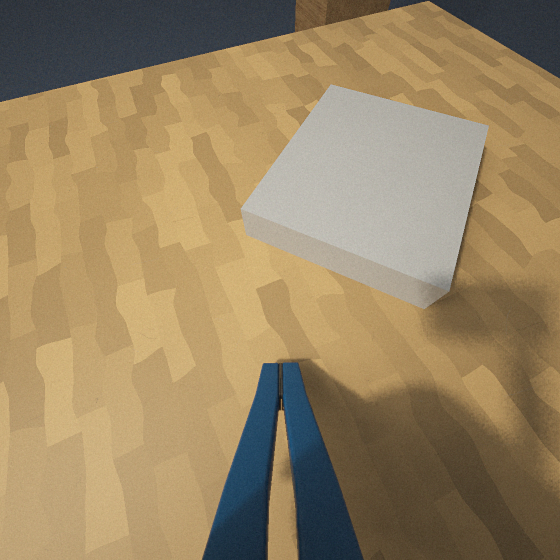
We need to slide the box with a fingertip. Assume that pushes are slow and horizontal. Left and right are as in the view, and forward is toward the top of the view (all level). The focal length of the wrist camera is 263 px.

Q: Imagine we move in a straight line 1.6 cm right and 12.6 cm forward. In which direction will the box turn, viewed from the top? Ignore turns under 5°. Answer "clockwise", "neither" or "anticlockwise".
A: clockwise

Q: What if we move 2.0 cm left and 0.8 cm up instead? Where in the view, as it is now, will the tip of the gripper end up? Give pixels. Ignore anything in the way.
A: [239, 368]

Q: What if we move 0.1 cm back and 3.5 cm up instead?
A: [280, 360]

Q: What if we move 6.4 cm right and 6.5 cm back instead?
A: [441, 541]

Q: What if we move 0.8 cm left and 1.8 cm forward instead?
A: [266, 335]

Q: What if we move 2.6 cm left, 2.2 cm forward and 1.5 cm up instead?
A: [227, 320]
